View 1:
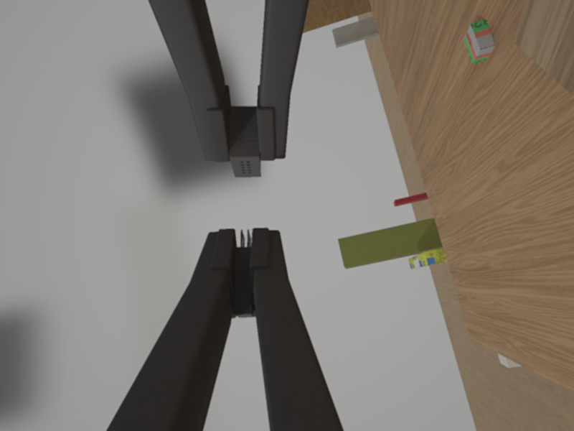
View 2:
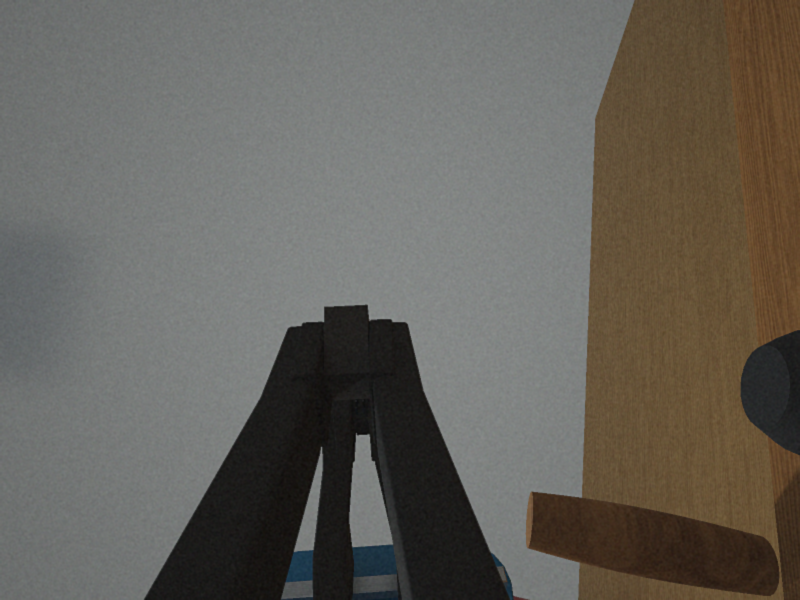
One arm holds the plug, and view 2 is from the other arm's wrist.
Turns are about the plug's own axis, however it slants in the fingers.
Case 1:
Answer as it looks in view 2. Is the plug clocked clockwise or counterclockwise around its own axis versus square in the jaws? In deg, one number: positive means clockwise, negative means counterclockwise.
0
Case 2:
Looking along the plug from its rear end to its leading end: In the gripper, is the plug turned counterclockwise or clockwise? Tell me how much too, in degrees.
0°
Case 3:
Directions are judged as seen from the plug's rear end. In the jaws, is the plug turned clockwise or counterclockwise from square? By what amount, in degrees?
0°
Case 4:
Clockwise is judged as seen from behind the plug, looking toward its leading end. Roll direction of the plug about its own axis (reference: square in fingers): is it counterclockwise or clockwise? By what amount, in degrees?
0°
